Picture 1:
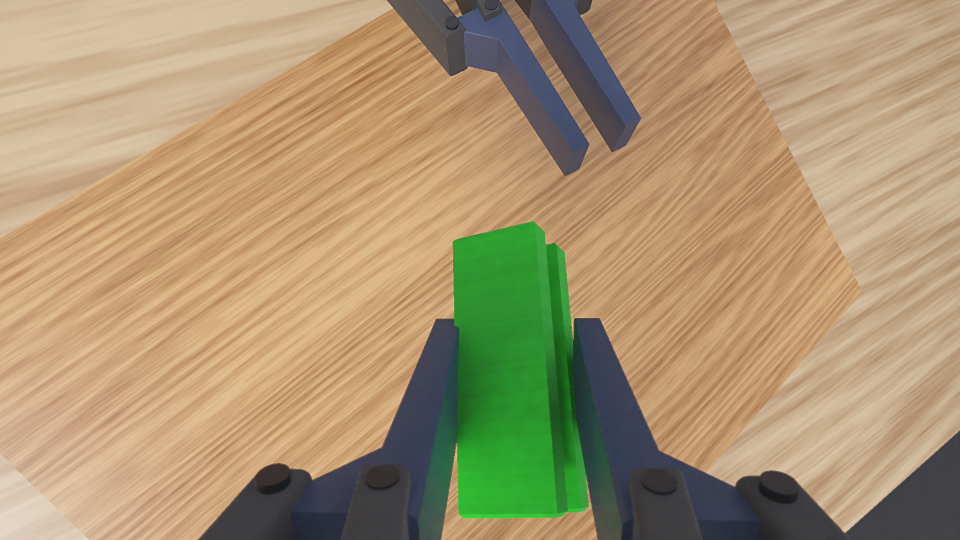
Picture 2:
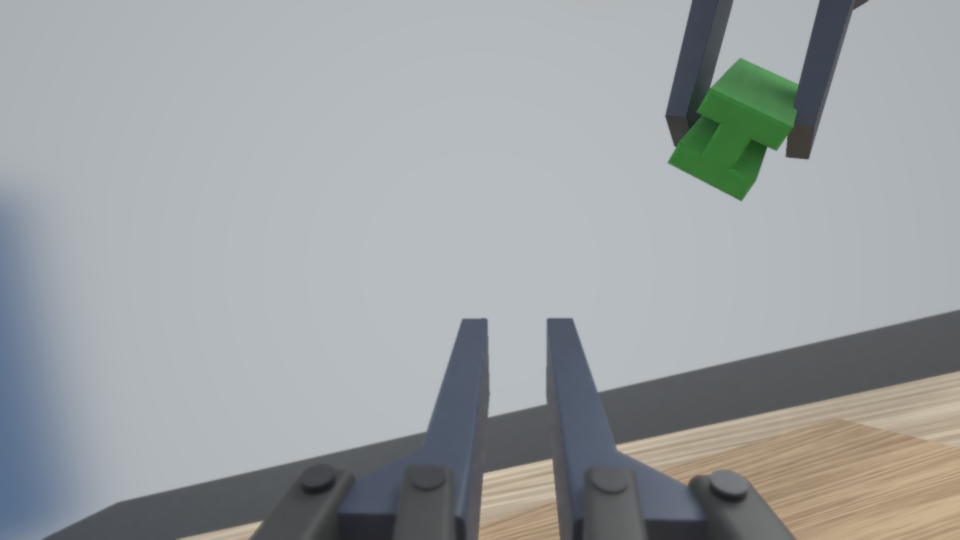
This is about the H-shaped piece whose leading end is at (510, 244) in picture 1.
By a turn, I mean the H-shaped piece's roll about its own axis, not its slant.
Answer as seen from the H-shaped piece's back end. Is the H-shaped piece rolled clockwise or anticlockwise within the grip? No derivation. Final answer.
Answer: Anticlockwise
